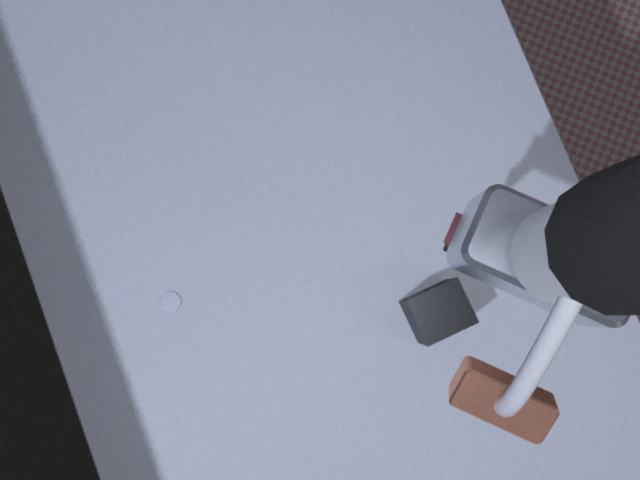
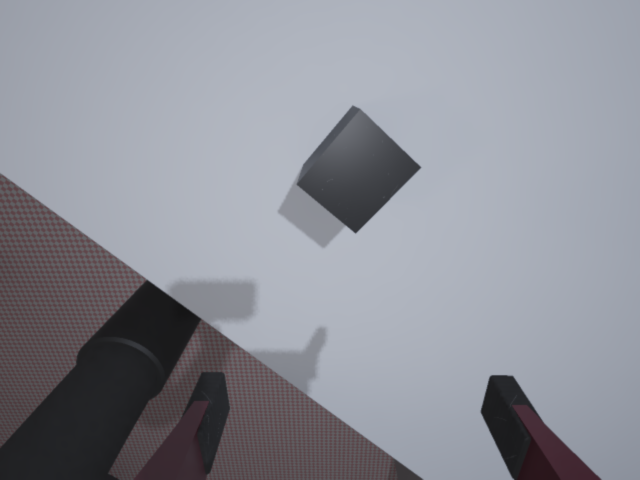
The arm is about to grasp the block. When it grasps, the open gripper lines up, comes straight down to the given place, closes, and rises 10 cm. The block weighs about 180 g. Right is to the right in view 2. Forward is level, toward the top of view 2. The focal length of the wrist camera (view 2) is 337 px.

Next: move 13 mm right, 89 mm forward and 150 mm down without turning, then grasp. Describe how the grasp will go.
It slips out as the fingers close.

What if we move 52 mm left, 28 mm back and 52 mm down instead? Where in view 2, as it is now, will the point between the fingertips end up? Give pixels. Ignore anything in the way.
(245, 349)

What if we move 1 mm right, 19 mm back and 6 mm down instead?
(355, 414)
